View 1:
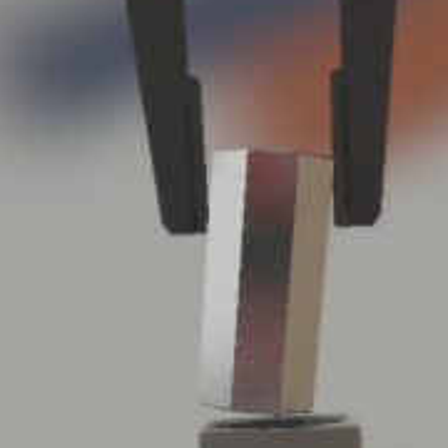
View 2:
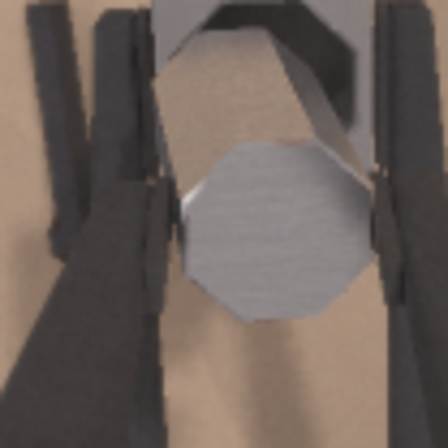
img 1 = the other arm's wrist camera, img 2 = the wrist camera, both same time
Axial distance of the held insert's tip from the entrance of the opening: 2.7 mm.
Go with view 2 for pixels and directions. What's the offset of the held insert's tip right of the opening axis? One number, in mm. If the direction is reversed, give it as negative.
-3
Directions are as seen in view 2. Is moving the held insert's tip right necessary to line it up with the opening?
Yes
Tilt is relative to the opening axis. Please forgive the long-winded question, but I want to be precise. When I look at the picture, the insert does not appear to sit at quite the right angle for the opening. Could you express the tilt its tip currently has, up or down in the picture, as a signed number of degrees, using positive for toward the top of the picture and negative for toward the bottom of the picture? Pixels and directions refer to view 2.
+3°
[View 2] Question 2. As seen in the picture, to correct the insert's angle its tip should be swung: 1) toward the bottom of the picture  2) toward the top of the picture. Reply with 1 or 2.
1
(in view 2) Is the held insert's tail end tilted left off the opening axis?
No
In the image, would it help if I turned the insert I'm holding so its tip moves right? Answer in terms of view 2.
Yes
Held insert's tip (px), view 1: (255, 405)
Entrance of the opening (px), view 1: (279, 421)
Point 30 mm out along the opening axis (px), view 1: (270, 220)
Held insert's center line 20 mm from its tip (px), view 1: (265, 271)
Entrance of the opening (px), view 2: (264, 92)
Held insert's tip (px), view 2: (233, 105)
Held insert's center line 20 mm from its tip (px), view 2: (256, 169)
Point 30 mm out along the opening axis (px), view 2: (267, 172)
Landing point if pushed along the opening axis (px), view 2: (233, 99)
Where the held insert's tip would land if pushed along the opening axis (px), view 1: (256, 423)
